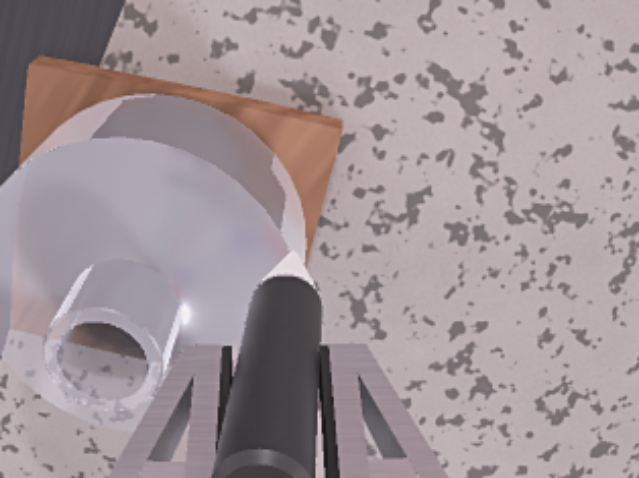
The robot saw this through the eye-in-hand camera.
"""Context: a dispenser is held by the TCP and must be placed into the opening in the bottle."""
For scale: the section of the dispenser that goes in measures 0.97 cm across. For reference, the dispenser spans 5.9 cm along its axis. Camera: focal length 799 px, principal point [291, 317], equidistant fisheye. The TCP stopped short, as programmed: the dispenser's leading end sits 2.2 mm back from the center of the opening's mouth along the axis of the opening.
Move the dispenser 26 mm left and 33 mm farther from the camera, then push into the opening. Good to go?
No. Tilt the dispenser's rear end 4° farther from the camera, pivoting on its tip. Then make that move, and push it straight in.
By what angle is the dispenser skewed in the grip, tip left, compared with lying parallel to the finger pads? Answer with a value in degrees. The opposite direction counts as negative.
-4
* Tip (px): [292, 257]
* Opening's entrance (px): [102, 362]
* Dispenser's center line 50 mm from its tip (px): [268, 442]
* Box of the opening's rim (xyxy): [57, 322, 148, 400]
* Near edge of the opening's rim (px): [110, 324]
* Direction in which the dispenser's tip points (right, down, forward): [0.05, -0.45, 0.89]
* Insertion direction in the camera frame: [0.05, -0.52, 0.85]
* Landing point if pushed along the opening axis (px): [293, 250]
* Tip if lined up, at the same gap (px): [99, 369]
